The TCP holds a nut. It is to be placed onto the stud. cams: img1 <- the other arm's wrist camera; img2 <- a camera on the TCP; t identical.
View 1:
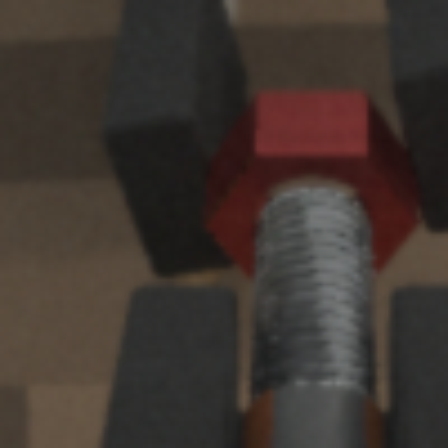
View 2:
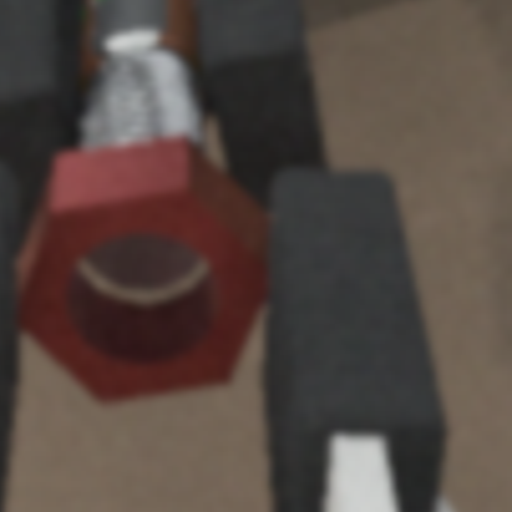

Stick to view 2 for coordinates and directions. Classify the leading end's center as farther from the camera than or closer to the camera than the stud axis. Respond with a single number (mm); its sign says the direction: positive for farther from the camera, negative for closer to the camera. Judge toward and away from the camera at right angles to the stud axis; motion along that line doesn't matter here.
-0.1
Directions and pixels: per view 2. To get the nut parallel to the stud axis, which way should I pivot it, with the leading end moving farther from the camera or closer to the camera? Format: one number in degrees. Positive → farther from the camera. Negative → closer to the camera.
0
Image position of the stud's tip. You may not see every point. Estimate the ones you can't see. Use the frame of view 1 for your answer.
(313, 227)
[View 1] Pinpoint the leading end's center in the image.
(311, 225)
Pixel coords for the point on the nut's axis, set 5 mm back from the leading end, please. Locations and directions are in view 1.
(312, 188)
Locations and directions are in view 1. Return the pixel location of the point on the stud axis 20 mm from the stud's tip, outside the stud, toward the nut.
(313, 90)
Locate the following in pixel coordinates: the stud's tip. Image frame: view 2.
(142, 238)
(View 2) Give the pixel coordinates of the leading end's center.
(144, 238)
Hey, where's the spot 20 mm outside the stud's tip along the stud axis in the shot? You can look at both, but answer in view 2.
(139, 394)
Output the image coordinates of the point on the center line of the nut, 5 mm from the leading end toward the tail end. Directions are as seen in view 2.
(143, 274)
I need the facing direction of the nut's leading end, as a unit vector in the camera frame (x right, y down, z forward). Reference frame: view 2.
[0.00, -0.47, 0.88]
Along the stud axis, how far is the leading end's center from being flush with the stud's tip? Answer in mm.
0.2 mm
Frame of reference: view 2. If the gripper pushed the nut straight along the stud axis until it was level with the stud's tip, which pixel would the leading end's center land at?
(144, 237)
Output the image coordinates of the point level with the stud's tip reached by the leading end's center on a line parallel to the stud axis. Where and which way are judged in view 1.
(311, 227)
